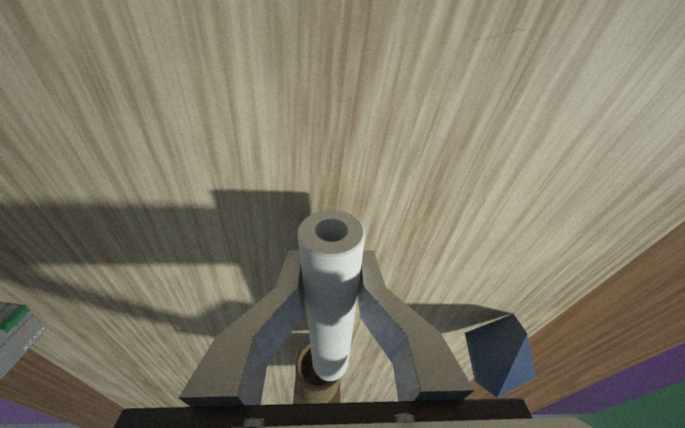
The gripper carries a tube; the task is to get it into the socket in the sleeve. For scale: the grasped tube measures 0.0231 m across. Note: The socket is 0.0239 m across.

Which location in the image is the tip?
(330, 360)
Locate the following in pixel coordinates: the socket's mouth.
(319, 363)
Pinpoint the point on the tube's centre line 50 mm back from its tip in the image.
(330, 323)
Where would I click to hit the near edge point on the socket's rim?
(316, 384)
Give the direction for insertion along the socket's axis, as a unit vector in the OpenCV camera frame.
[-0.10, 0.77, 0.63]
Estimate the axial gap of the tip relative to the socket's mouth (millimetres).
4.7 mm
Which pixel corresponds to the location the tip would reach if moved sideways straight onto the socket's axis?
(319, 360)
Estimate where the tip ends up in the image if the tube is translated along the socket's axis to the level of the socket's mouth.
(330, 363)
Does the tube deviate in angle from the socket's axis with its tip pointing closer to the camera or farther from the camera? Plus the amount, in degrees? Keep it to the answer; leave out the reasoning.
Farther, 1°
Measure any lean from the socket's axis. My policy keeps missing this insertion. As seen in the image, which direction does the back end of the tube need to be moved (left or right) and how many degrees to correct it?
Right, 4 degrees
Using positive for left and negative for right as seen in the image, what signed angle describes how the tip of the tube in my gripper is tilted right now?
-4°
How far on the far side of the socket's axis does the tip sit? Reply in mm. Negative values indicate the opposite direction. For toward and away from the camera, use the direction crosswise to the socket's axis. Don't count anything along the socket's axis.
+1.0
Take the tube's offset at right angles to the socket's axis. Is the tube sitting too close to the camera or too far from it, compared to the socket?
Too far
